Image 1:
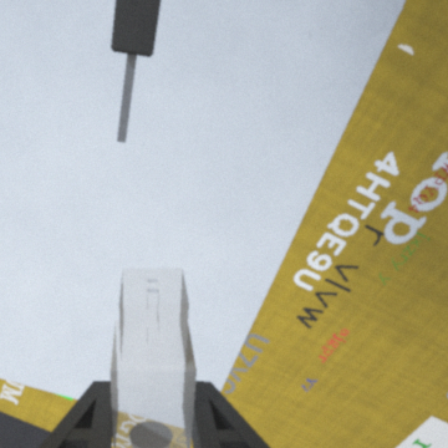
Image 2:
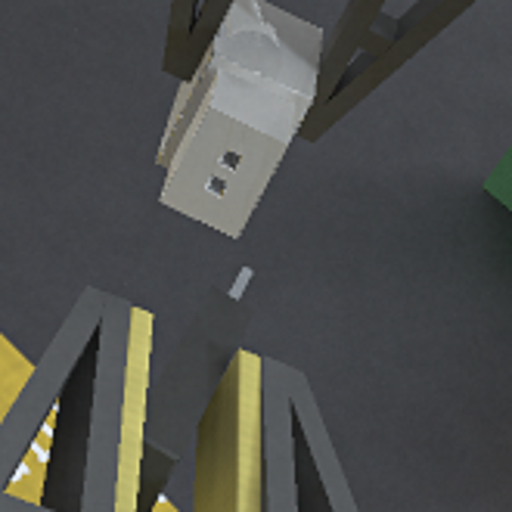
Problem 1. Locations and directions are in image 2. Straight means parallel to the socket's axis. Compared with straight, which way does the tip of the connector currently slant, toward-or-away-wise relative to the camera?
Away from the camera
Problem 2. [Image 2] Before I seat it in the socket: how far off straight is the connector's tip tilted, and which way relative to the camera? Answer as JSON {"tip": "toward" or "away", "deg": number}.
{"tip": "away", "deg": 3}
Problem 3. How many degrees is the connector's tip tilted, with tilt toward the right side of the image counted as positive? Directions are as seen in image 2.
9°
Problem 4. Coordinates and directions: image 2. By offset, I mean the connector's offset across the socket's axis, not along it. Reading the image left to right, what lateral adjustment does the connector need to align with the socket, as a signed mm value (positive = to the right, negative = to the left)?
-4.0 mm
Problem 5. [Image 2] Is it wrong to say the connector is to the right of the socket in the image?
No
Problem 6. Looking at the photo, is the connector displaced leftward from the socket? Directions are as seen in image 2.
No
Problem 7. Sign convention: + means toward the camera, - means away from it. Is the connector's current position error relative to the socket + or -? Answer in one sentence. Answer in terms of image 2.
The error is -.
